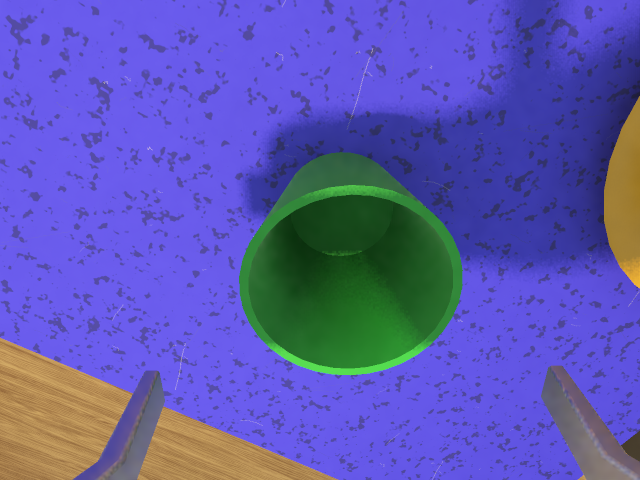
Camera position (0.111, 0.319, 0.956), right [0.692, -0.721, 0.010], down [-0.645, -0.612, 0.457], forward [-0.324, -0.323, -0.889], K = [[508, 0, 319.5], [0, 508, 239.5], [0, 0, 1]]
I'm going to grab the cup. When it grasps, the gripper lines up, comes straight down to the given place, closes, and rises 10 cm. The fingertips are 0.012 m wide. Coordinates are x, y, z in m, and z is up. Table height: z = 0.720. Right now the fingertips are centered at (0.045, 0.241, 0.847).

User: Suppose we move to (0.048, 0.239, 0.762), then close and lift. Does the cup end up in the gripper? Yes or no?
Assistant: Yes

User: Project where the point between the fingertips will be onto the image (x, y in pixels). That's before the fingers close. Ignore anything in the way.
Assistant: (347, 243)

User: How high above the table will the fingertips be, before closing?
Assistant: 0.042 m
